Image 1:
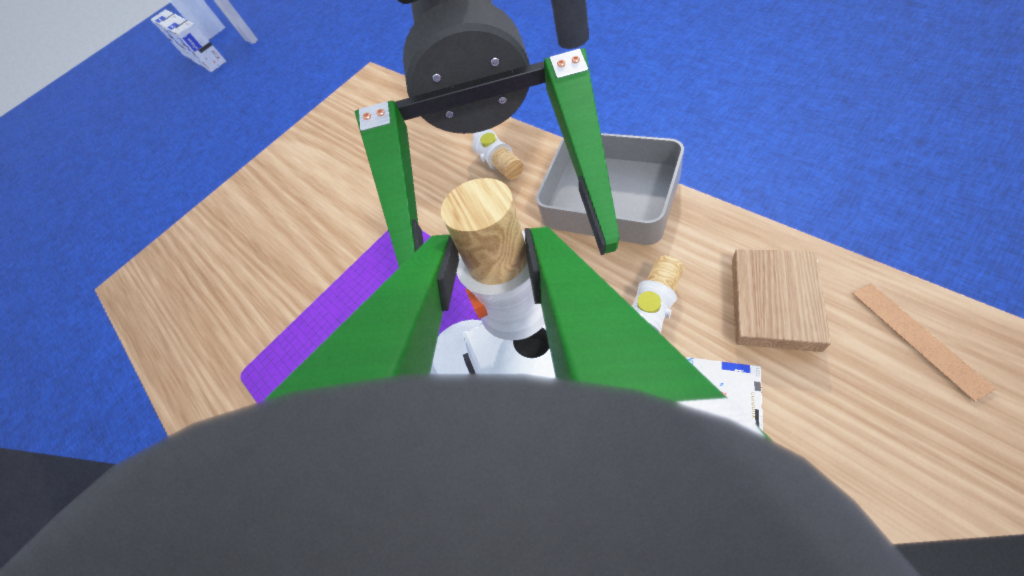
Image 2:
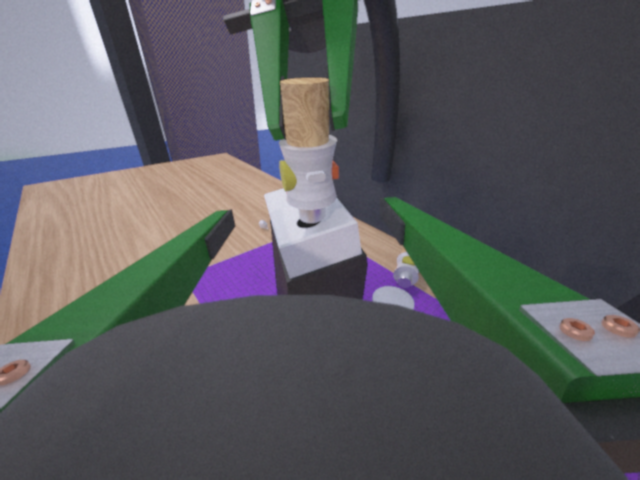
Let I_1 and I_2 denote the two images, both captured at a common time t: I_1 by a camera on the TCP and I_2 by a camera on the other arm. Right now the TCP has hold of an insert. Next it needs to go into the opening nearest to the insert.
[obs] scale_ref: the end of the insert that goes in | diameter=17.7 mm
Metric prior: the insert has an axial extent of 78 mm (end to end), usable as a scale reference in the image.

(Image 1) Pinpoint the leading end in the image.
(521, 323)
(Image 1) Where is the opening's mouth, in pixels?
(531, 340)
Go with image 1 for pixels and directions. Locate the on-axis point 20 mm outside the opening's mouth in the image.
(531, 318)
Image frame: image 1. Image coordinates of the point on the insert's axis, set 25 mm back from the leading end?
(510, 294)
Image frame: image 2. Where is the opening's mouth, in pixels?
(308, 221)
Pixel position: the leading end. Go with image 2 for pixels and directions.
(312, 216)
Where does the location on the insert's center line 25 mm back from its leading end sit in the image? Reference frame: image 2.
(310, 180)
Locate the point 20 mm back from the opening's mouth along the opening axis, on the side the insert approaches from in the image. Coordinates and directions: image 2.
(302, 195)
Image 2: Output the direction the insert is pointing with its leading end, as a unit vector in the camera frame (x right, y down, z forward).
[0.03, 0.80, 0.59]
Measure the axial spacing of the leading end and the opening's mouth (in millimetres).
7
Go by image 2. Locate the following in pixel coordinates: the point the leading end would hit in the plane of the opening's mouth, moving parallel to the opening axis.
(314, 224)
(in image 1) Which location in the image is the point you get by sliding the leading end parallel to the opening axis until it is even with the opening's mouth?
(521, 331)
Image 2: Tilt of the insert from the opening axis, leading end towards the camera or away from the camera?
away
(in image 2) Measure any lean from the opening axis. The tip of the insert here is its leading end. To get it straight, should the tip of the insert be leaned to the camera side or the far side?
Lean it 2° to the camera side.
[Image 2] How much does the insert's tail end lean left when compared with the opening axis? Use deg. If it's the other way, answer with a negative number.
-9
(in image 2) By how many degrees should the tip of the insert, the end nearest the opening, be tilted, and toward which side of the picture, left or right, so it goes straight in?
9° to the right
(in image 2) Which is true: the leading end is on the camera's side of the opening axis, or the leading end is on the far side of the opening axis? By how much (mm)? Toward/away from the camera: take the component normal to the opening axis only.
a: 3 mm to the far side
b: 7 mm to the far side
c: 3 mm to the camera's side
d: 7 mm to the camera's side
d
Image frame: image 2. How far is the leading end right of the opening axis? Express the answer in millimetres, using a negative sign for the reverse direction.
3
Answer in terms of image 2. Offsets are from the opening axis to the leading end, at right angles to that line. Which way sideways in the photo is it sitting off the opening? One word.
right
